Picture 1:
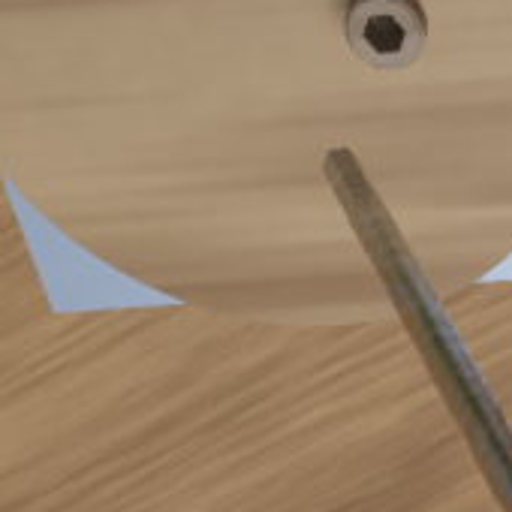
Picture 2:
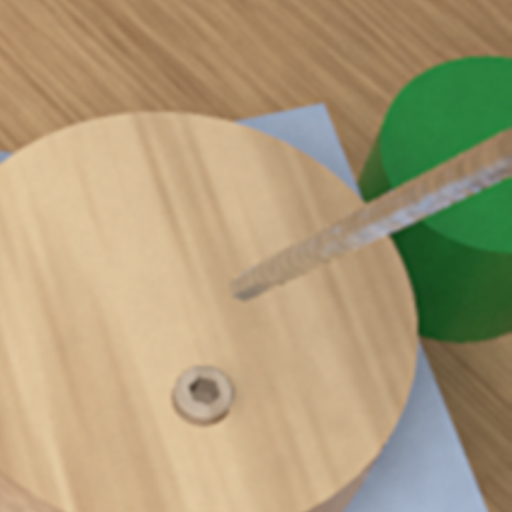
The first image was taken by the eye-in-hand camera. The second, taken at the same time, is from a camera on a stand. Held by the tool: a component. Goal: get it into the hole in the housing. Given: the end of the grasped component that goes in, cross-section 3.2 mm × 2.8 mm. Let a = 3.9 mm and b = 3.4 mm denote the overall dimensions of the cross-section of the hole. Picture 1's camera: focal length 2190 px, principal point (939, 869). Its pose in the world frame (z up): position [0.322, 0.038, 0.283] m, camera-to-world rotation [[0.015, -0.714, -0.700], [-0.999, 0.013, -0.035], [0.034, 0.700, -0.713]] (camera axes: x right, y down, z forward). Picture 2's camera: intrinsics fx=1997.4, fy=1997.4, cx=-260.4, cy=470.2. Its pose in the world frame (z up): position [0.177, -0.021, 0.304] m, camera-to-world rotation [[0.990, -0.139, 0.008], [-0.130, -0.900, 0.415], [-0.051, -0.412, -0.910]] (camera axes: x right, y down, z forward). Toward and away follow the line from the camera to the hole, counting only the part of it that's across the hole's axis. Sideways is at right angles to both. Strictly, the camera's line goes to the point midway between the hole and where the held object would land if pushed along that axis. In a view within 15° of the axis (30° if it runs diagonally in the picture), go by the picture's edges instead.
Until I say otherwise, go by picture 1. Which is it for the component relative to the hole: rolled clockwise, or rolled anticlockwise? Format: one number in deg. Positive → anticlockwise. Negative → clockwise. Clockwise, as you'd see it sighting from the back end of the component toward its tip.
-3
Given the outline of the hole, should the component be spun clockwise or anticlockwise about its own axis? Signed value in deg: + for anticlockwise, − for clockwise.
3
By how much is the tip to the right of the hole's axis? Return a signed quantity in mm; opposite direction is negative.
0.1
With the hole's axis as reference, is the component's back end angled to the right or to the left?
Right
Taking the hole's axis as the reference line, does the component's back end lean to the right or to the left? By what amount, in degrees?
18 degrees right
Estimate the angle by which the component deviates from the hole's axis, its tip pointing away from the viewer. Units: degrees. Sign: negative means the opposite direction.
12
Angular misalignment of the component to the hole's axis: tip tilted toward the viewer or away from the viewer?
Away
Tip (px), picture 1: (340, 164)
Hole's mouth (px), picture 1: (383, 34)
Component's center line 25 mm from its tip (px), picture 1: (412, 296)
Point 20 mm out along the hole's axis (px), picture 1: (349, 135)
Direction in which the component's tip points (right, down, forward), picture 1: [-0.40, -0.62, 0.68]
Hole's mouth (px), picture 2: (204, 390)
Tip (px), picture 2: (242, 287)
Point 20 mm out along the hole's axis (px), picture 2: (233, 309)
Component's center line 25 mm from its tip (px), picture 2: (317, 249)
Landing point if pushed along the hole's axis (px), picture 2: (205, 390)
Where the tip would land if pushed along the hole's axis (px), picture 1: (385, 34)
